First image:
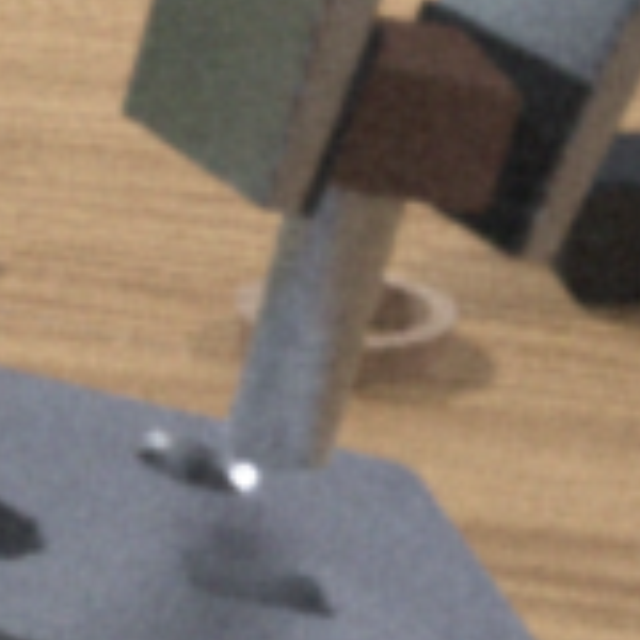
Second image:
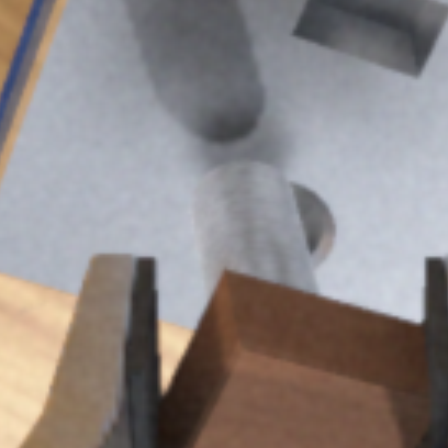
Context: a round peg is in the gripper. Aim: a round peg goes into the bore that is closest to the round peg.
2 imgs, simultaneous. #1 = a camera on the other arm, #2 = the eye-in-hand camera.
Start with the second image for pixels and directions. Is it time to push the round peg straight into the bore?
Not yet. Tilt the round peg's rear end 6° left, pivoting on its tip. Move the round peg 3.1 mm right and 6.9 mm away from the camera. Then push it straight in.
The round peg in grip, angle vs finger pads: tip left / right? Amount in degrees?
8° left
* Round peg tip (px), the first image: (274, 457)
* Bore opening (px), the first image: (193, 463)
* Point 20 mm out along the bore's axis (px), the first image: (263, 268)
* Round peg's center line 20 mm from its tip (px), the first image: (330, 257)
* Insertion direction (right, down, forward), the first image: [-0.30, 0.86, 0.42]
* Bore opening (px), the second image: (273, 233)
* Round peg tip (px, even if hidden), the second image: (240, 199)
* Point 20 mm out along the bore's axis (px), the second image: (278, 350)
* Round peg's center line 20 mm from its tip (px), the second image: (267, 318)
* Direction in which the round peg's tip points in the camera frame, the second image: [-0.14, -0.60, 0.79]
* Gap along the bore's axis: 4.2 mm
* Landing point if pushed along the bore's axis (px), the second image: (240, 177)
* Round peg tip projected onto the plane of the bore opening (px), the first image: (259, 497)
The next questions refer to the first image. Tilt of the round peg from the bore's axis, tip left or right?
Right
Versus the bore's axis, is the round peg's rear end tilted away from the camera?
No
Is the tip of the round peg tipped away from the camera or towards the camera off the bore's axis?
Away
